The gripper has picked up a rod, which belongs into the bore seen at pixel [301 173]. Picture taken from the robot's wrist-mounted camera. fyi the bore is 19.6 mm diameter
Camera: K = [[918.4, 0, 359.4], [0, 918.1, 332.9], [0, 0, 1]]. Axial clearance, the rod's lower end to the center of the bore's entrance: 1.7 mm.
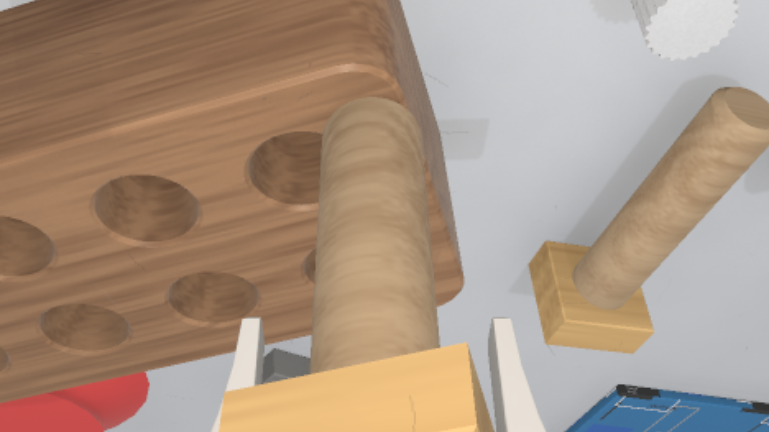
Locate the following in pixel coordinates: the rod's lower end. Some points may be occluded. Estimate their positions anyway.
(371, 135)
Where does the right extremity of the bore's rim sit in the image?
(354, 169)
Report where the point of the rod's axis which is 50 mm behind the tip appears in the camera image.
(375, 335)
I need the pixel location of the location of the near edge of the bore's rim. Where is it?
(297, 135)
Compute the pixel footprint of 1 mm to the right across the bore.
5.4
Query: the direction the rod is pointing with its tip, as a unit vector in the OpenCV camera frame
[0.00, -0.70, 0.71]
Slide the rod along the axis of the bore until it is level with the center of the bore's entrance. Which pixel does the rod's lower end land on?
(371, 128)
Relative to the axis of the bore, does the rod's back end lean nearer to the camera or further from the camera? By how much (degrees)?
nearer, 13°
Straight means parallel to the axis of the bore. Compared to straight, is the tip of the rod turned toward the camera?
No
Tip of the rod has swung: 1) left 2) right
2
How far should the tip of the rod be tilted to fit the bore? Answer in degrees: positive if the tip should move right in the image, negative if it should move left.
-4°
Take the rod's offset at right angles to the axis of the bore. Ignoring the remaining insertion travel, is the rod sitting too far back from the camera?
No.
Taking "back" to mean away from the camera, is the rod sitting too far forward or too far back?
too far forward
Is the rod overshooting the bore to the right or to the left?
right
